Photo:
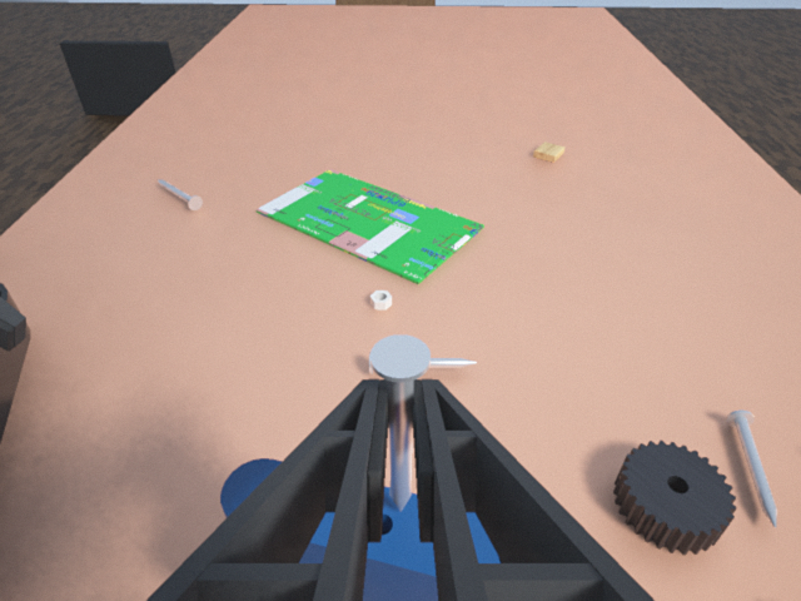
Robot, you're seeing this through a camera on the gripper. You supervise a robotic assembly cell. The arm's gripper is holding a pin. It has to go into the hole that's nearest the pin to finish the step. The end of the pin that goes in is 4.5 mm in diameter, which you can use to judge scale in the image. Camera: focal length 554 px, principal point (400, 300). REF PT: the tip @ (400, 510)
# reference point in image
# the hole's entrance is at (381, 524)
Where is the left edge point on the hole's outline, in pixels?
(370, 524)

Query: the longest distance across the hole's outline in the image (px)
23

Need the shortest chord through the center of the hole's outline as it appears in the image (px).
21

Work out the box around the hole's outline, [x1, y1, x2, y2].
[370, 513, 393, 535]

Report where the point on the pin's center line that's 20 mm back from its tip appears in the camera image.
(400, 455)

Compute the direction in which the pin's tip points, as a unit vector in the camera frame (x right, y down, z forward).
[0.00, 0.77, 0.64]

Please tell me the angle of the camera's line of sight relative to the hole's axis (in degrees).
28.3

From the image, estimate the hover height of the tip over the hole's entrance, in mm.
1.2

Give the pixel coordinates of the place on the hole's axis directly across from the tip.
(381, 521)

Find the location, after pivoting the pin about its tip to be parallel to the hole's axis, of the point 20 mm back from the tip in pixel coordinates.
(400, 455)

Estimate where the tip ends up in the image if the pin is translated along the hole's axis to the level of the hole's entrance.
(400, 513)

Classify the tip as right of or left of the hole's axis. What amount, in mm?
4.1 mm right

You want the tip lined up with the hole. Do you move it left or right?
left

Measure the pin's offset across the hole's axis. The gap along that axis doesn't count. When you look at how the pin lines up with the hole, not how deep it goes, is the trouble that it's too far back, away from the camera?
Yes

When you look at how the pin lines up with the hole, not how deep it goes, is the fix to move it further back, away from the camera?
No

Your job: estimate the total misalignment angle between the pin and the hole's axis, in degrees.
0.0
